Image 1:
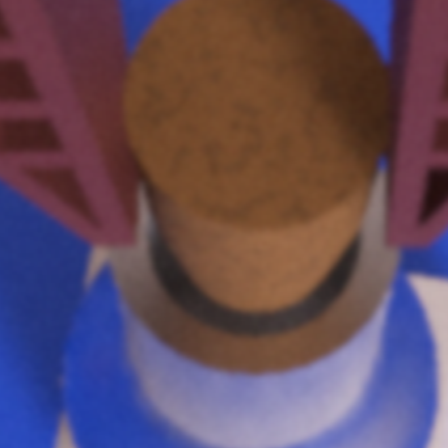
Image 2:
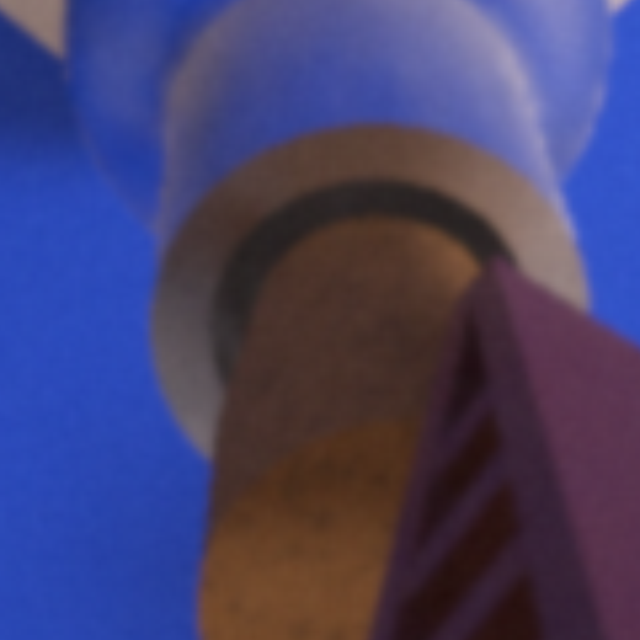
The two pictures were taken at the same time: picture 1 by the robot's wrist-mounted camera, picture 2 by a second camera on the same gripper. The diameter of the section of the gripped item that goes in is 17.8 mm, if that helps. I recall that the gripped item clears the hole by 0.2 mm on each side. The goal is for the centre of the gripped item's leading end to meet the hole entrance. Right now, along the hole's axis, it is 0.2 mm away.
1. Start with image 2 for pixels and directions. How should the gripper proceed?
It's lined up and straight, so guide it straight in.
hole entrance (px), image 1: (254, 233)
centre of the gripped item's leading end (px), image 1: (256, 234)
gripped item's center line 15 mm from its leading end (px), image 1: (257, 165)
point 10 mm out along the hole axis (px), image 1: (254, 189)
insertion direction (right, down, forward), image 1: [-0.05, 0.16, 0.99]
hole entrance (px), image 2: (371, 326)
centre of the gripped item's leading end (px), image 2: (374, 326)
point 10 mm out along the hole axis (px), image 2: (381, 417)
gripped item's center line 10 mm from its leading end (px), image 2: (385, 417)
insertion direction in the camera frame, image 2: [-0.08, -0.31, 0.95]
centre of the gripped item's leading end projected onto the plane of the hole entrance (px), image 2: (374, 325)
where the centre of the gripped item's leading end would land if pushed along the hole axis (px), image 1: (256, 234)
